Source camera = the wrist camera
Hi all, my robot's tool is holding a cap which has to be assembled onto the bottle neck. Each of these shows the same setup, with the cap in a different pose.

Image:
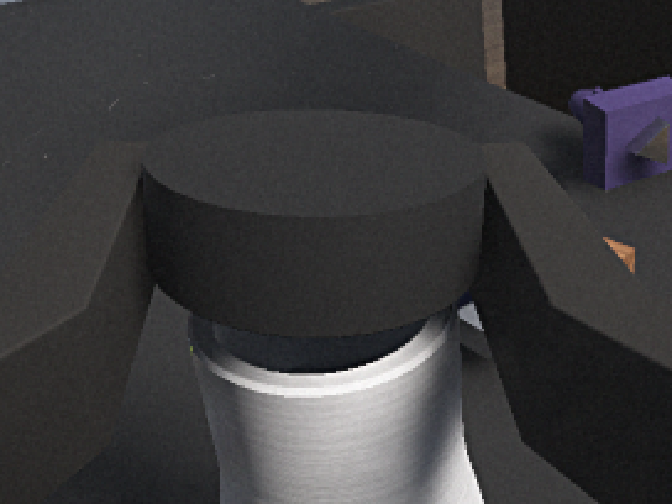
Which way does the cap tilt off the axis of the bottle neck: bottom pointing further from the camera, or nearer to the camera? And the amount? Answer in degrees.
nearer, 5.3 degrees

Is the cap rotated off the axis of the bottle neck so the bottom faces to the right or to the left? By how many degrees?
left, 7.2 degrees

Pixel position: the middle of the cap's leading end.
[313, 256]

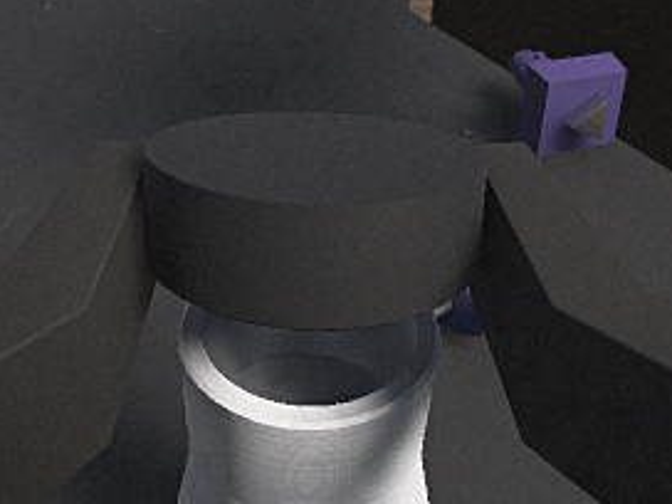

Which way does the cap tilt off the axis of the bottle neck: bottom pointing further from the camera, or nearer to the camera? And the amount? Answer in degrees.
nearer, 16.3 degrees

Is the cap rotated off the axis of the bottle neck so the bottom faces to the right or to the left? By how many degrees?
left, 0.4 degrees

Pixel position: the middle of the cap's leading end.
[311, 254]
